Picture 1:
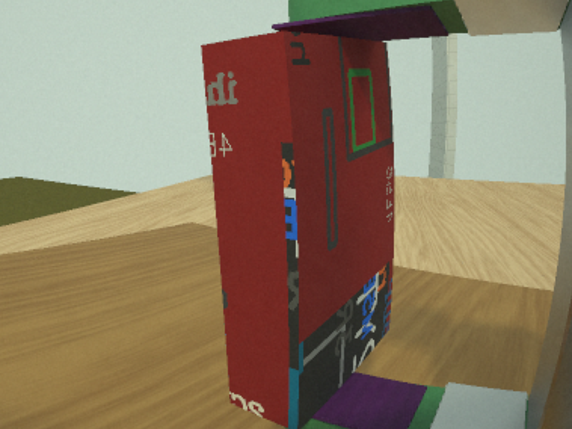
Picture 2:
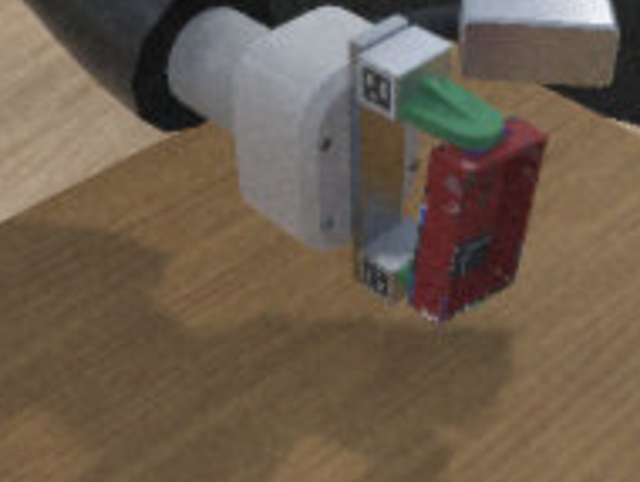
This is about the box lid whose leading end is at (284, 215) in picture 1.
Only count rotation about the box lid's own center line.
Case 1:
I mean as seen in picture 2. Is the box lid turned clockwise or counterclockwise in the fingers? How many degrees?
8 deg clockwise
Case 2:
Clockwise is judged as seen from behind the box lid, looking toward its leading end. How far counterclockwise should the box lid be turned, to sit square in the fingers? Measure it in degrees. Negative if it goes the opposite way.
-8
